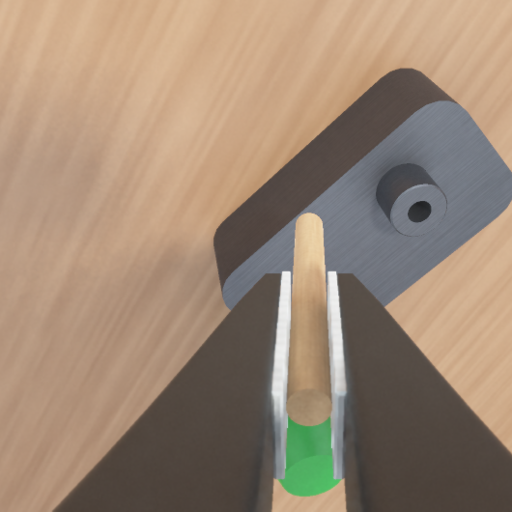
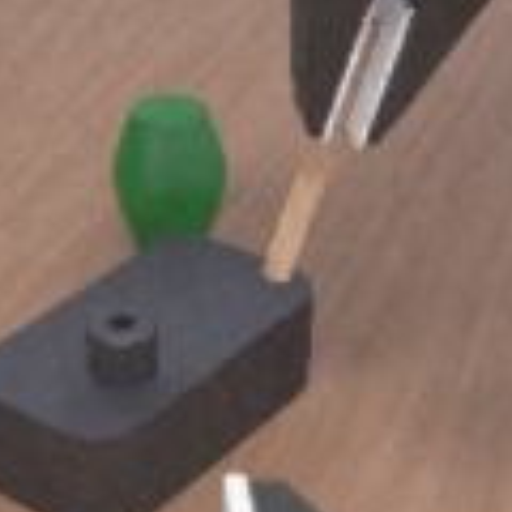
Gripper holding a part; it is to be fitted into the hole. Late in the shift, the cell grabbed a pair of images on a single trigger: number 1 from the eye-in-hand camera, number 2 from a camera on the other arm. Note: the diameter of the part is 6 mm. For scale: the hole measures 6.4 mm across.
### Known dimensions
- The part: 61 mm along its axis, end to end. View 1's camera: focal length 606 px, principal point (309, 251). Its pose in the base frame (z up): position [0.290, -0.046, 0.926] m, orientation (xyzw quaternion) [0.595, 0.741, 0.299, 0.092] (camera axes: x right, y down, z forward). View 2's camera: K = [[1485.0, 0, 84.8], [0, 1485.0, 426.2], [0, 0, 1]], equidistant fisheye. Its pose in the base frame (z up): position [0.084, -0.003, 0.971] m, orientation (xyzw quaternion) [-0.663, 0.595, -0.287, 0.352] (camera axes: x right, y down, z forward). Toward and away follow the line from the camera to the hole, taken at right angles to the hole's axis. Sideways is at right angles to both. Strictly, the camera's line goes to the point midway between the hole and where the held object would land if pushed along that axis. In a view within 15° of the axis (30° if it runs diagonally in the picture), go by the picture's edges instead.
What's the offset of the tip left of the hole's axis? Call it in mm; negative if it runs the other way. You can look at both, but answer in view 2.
-32.5
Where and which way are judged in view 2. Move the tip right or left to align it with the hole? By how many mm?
left, 32.5 mm
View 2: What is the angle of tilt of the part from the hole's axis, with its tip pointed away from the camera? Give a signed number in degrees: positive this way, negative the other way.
7
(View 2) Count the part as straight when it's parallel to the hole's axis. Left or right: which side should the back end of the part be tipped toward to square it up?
Left
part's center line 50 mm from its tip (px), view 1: (309, 357)
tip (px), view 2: (276, 273)
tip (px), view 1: (309, 225)
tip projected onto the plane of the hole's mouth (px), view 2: (275, 324)
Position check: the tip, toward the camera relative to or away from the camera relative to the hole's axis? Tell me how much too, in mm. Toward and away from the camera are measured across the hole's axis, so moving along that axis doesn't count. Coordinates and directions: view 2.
toward, 0.7 mm
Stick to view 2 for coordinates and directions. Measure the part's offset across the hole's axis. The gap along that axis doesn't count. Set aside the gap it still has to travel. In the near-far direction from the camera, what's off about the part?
It's too near the camera.
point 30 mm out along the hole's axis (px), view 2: (117, 196)
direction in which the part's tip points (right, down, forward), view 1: [0.00, -0.42, 0.91]
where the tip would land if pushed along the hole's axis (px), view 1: (297, 198)
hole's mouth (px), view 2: (121, 322)
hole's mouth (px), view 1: (419, 211)
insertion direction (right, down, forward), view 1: [-0.22, -0.55, 0.80]
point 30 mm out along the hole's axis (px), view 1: (471, 282)
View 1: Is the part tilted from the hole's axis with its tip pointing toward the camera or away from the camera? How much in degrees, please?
away, 15 degrees
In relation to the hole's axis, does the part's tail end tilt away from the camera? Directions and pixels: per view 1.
no
